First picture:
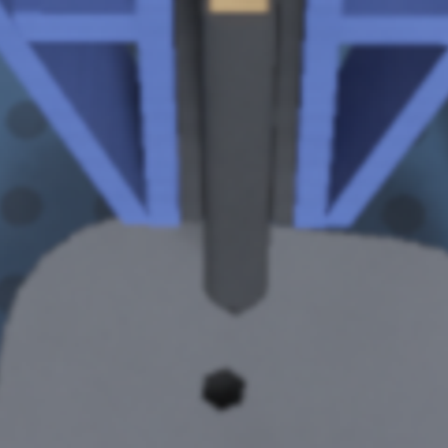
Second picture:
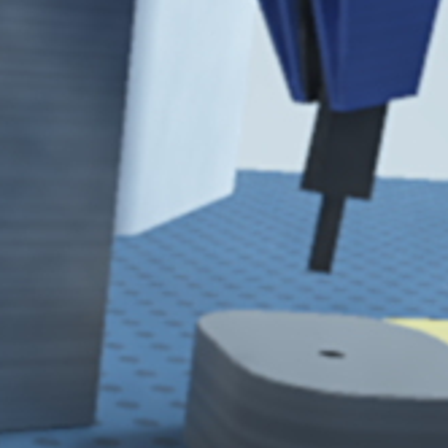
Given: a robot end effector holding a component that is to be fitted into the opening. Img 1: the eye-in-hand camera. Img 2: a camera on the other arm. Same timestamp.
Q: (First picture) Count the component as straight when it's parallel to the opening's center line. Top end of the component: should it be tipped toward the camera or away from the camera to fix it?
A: away
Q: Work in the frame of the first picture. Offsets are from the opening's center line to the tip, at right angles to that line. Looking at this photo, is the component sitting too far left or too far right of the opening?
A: It's sitting too far right.
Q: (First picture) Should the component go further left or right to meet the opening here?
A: left
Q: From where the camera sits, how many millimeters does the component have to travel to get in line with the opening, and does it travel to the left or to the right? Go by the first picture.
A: 2 mm, to the left
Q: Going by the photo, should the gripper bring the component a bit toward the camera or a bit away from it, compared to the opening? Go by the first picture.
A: A bit toward the camera, 3 mm.
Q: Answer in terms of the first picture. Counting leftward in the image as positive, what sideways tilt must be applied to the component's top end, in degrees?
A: 1.5°
